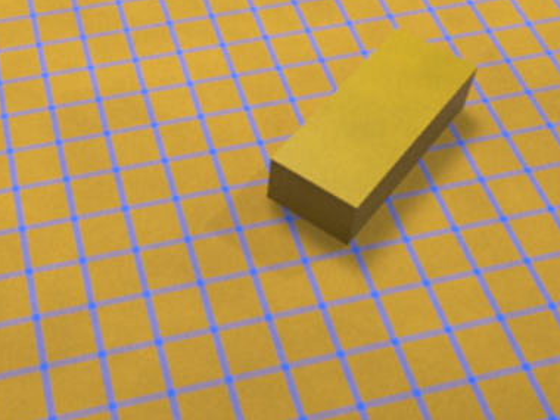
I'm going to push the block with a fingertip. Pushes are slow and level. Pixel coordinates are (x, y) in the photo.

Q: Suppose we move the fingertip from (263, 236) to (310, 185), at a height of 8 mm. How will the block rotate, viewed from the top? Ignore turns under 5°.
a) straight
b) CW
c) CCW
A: a
